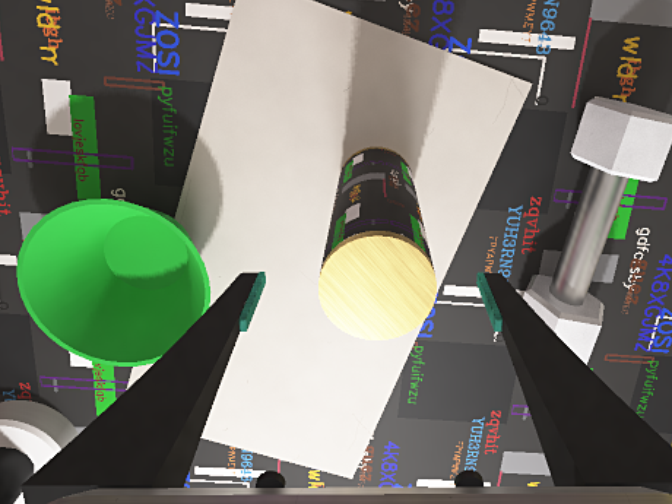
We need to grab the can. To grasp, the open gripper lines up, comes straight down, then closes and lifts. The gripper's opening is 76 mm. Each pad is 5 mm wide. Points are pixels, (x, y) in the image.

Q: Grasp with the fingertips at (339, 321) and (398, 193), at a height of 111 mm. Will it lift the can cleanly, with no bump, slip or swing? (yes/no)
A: yes
